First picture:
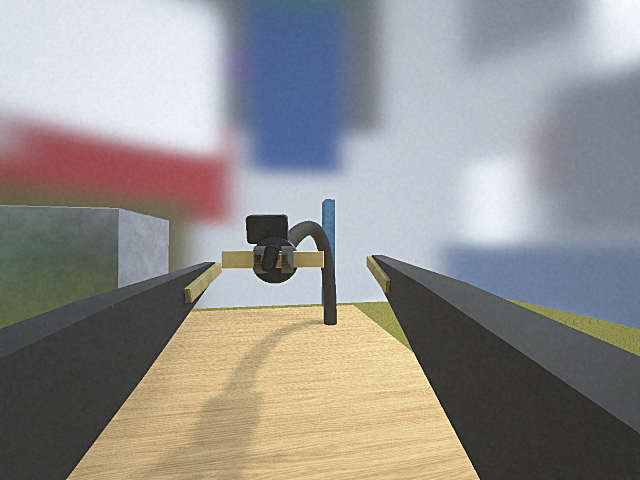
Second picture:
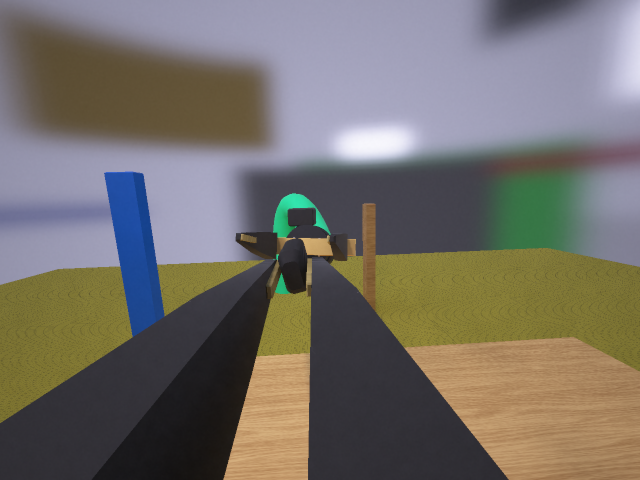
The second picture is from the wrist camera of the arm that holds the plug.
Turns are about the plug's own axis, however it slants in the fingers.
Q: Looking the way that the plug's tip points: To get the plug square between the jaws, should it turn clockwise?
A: yes
